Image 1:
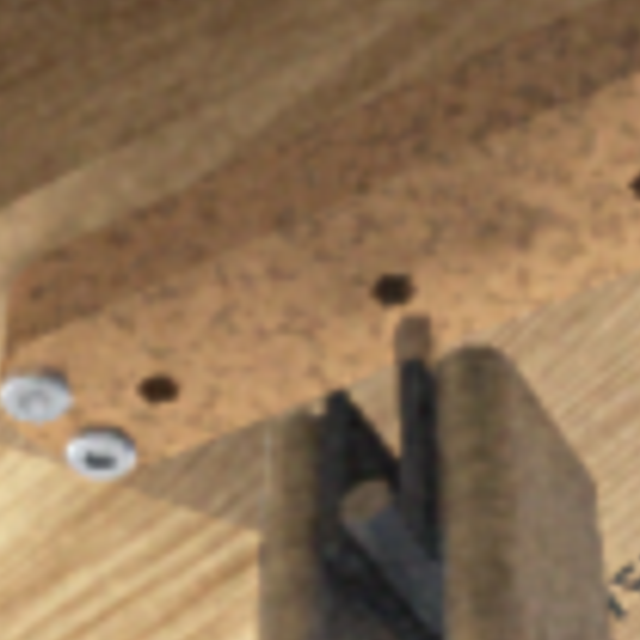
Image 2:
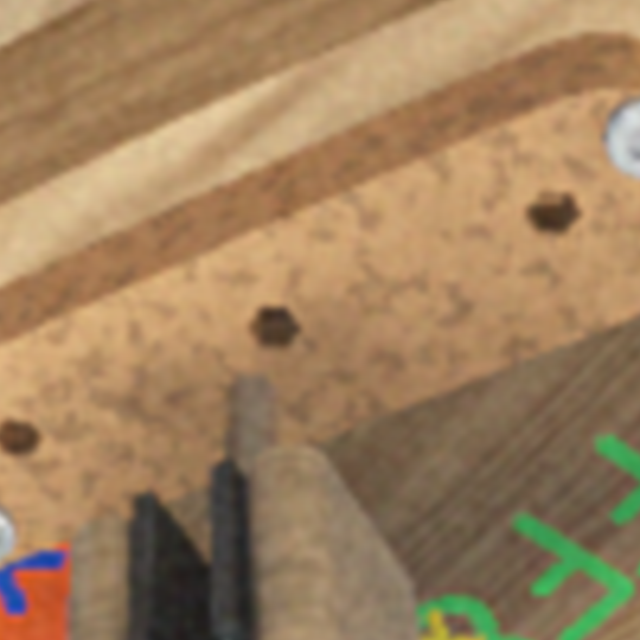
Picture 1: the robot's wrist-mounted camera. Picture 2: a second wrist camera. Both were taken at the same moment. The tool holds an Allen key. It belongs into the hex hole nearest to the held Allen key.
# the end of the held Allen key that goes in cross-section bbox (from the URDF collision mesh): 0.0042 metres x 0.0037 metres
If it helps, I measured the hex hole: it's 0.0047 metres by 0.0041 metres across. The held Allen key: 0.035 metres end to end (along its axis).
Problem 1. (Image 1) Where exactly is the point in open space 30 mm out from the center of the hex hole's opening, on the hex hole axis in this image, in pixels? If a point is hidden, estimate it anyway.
(418, 563)
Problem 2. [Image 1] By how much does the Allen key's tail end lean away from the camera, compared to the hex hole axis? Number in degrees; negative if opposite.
-10
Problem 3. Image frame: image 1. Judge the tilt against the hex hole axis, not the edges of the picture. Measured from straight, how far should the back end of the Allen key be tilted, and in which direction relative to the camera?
10°, away from the camera
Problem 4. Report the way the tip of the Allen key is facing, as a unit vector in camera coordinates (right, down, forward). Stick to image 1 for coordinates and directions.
[-0.04, -0.68, 0.73]
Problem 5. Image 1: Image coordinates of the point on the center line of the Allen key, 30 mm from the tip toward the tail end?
(440, 572)
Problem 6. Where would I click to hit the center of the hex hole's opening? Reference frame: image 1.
(393, 290)
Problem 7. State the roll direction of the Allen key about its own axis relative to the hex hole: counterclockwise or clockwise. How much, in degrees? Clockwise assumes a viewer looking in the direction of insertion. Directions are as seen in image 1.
Hard to tell from this view: probably between 31° clockwise and 4° counterclockwise. I'd look again from closer, or from another side.
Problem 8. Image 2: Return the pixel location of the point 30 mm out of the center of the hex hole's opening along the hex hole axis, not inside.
(266, 556)
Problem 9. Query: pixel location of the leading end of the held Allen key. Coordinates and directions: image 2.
(252, 388)
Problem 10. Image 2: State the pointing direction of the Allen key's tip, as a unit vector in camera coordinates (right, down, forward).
[0.04, -0.79, 0.62]
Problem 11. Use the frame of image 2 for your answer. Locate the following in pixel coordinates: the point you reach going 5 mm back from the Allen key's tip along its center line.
(252, 432)
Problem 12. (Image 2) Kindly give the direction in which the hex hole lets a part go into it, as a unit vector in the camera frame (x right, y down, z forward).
[0.06, -0.66, 0.75]
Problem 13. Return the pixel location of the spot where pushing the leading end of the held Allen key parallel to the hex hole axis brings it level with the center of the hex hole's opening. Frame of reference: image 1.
(411, 276)
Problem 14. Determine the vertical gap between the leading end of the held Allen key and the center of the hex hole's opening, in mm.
6.3 mm
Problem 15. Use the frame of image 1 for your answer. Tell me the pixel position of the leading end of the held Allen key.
(416, 328)
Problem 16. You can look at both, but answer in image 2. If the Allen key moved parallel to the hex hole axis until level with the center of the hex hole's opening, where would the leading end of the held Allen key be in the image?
(254, 345)
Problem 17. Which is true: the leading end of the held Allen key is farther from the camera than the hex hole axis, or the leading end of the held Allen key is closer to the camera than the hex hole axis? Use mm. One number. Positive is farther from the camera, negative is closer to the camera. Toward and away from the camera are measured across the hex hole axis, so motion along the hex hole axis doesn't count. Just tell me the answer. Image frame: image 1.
-1.7
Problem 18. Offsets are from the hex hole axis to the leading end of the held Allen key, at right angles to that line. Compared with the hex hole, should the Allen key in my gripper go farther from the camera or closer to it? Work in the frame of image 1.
It should go farther from the camera.
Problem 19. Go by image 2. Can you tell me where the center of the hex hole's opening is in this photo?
(273, 328)
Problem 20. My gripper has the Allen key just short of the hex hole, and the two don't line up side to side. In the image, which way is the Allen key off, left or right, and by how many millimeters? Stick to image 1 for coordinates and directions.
Right, 1.7 mm
